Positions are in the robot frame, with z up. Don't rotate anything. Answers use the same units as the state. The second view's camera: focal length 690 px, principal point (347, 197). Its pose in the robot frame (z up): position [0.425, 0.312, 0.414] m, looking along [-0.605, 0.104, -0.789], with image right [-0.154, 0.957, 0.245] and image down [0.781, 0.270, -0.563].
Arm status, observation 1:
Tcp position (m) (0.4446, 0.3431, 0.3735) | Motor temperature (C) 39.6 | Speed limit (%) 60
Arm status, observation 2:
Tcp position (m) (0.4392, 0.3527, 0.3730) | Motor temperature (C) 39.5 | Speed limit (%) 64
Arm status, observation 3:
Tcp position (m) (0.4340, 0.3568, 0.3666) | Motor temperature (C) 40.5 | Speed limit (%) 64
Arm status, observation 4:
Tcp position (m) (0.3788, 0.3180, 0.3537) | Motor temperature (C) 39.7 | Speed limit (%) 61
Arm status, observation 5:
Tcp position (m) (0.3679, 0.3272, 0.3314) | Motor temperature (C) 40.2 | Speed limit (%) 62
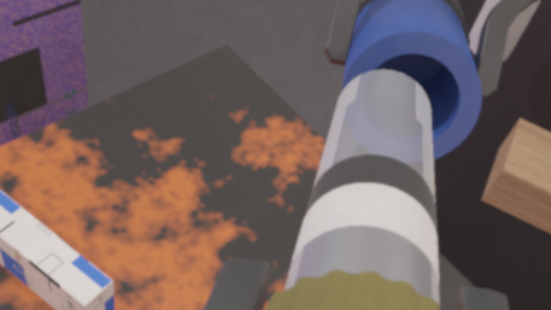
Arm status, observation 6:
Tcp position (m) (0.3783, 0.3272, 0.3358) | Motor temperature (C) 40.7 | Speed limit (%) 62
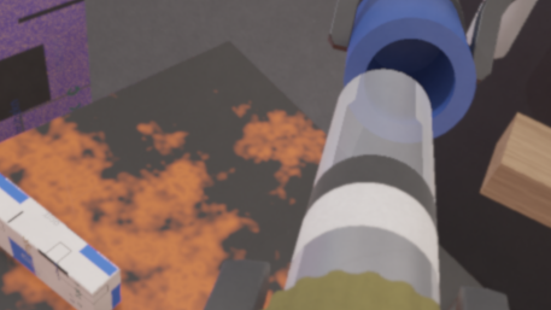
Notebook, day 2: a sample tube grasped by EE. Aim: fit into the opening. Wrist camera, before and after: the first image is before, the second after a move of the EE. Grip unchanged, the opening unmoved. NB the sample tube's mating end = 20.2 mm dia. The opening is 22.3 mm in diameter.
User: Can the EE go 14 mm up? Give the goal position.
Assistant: (0.3783, 0.3272, 0.3498)

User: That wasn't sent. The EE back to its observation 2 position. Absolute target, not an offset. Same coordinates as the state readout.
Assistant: (0.4392, 0.3527, 0.3730)
